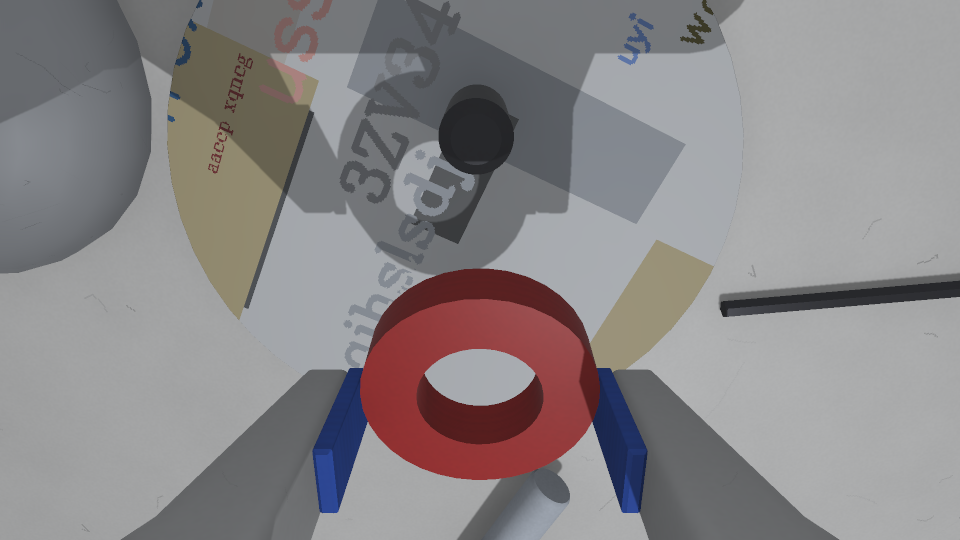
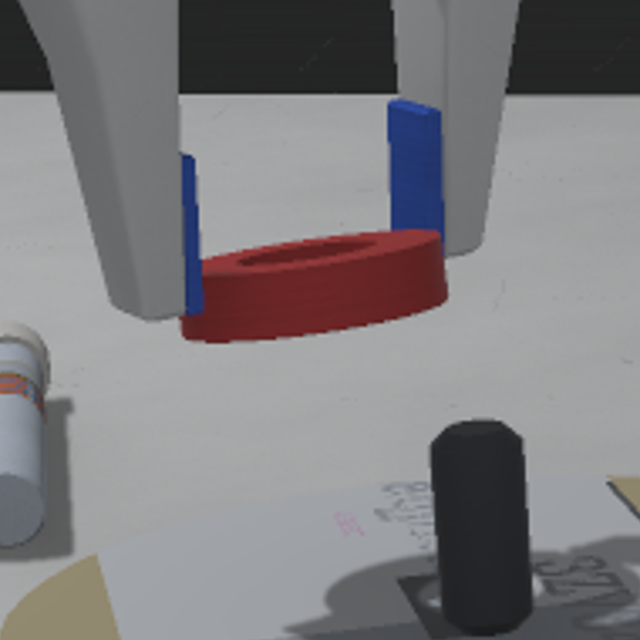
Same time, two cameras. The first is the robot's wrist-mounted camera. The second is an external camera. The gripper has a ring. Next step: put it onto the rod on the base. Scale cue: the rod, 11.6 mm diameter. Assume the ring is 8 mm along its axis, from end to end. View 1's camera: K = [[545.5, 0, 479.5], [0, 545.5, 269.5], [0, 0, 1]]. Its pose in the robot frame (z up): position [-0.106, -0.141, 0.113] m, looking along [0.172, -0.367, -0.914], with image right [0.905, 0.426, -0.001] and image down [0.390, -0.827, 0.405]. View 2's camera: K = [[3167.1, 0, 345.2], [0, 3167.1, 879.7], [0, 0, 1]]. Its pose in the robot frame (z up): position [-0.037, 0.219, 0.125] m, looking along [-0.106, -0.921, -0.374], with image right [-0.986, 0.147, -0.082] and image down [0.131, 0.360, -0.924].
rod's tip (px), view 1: (476, 139)
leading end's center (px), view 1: (480, 362)
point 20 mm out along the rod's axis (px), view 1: (474, 171)
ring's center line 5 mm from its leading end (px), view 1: (480, 383)
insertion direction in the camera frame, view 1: [0.00, -0.41, 0.91]
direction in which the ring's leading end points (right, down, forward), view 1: [0.00, -0.50, 0.87]
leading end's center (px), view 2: (315, 317)
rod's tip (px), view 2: (475, 427)
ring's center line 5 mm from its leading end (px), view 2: (309, 279)
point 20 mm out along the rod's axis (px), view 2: (463, 264)
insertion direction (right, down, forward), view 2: [0.08, 0.92, 0.37]
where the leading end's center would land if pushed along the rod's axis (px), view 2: (321, 388)
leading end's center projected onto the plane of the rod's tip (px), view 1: (480, 332)
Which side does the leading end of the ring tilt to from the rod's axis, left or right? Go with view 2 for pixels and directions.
right
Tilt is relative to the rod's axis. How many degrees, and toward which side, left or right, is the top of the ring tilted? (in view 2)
3 degrees, left
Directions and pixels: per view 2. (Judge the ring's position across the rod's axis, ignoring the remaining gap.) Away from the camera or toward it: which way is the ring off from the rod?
away
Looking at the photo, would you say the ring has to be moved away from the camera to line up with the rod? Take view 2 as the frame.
No
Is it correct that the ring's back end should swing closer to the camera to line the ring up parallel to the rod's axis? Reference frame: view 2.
yes
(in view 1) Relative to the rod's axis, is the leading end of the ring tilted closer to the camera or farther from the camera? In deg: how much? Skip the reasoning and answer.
closer, 6°
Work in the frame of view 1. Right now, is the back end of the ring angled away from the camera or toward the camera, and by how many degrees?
Away from the camera, 6 degrees
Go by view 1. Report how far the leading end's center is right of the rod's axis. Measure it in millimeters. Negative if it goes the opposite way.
1.0
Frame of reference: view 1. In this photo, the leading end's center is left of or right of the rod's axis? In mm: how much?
right, 1.0 mm
